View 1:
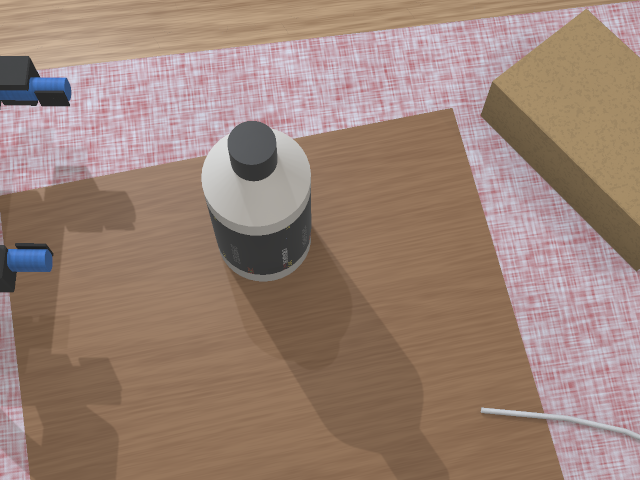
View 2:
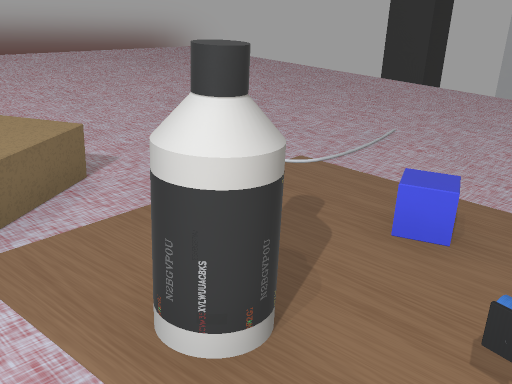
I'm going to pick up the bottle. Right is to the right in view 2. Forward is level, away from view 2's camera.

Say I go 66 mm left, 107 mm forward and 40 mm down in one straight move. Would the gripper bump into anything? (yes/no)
yes
